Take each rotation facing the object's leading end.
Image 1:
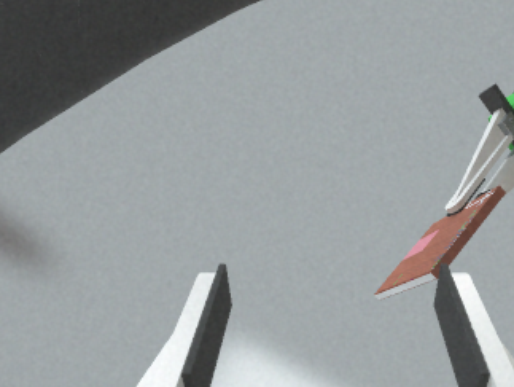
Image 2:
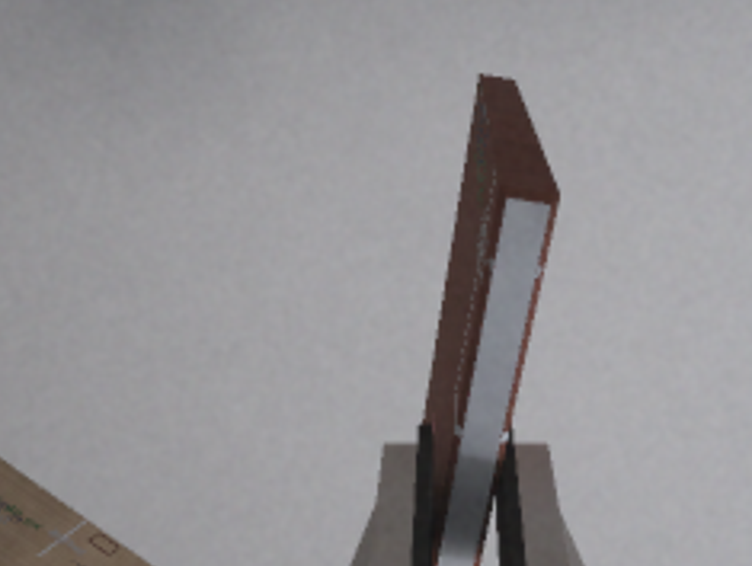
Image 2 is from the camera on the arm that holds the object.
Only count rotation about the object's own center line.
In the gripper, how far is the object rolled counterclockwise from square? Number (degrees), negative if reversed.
+9
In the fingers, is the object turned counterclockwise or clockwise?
Counterclockwise
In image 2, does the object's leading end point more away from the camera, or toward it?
Away
